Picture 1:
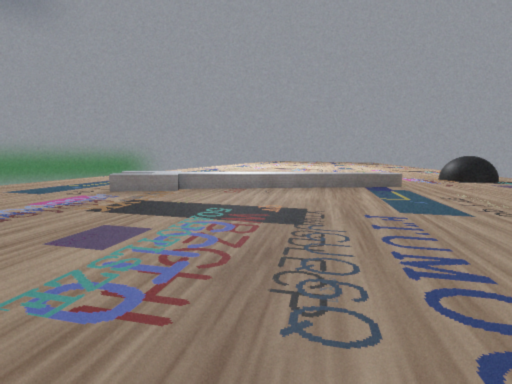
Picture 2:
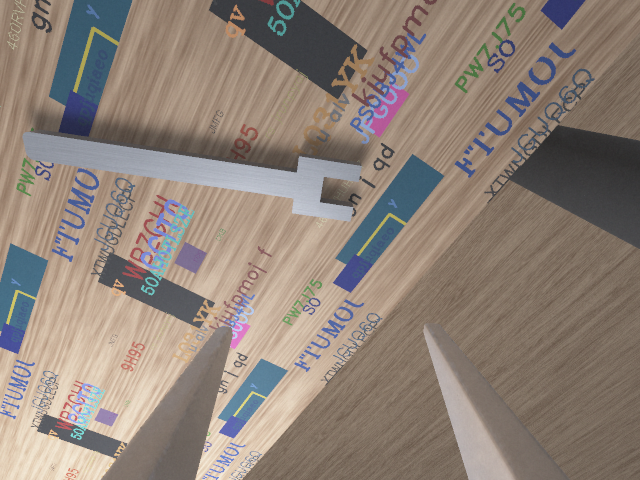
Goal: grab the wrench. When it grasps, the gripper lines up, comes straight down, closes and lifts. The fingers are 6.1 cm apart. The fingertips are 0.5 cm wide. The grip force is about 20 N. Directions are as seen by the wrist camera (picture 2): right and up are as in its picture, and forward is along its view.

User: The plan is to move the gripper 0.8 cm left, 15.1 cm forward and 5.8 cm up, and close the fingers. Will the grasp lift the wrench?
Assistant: No

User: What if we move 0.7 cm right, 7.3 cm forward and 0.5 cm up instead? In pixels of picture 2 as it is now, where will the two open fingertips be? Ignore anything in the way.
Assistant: (279, 285) and (394, 283)

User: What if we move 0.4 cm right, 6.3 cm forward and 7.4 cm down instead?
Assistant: (272, 443) and (393, 442)

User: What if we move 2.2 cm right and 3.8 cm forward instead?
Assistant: (306, 307) and (447, 305)

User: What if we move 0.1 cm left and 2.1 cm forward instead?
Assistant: (244, 316) and (404, 313)

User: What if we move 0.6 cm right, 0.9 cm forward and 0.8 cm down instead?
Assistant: (255, 347) and (432, 345)

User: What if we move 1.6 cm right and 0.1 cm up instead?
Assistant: (282, 328) and (474, 325)

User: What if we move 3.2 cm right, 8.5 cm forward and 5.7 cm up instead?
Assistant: (327, 191) and (434, 188)
